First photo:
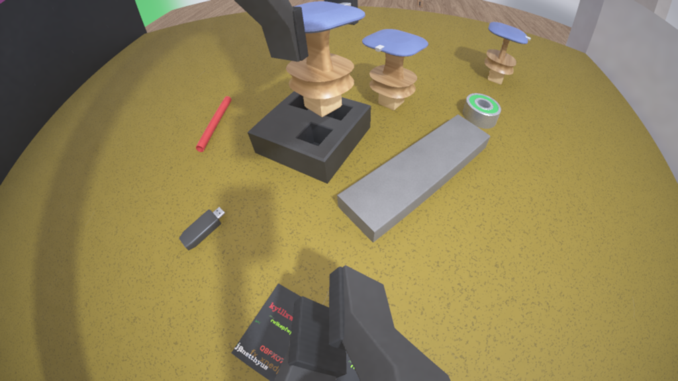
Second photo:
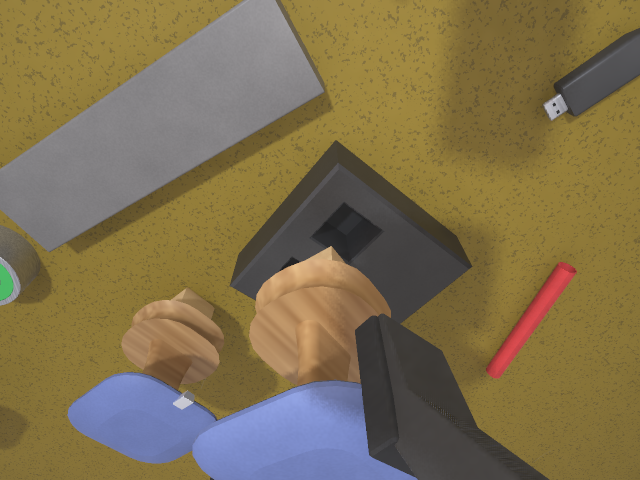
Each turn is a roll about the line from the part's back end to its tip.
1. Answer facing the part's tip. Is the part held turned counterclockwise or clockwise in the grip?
counterclockwise
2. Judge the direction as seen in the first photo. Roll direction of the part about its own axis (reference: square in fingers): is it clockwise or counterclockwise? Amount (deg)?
clockwise, 16°
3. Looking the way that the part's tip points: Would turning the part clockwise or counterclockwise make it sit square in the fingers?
counterclockwise
